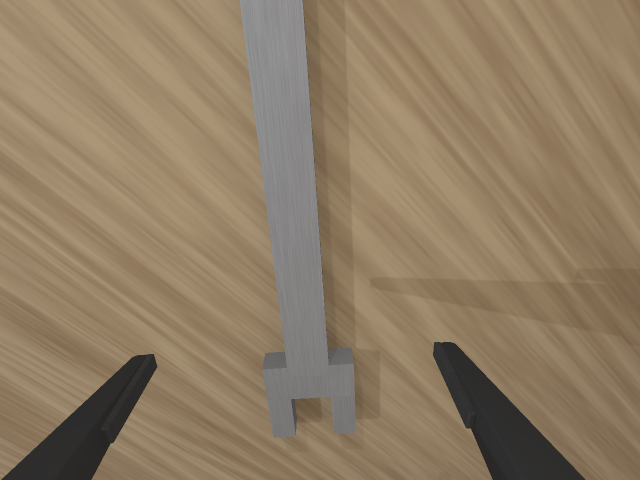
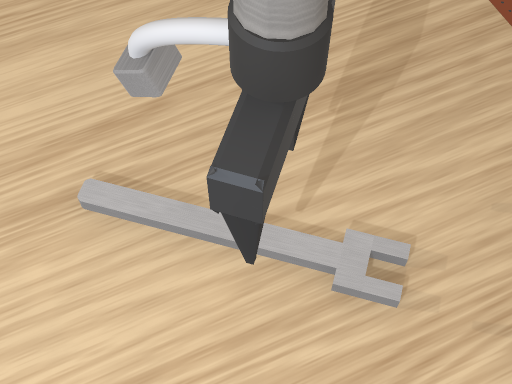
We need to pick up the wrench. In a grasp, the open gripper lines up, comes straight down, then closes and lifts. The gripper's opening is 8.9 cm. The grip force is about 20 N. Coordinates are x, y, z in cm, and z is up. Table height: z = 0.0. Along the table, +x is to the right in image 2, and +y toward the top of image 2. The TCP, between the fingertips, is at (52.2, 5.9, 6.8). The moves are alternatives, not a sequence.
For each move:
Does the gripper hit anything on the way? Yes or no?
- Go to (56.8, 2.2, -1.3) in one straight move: Yes
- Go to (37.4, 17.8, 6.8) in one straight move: No
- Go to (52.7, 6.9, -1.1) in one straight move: Yes
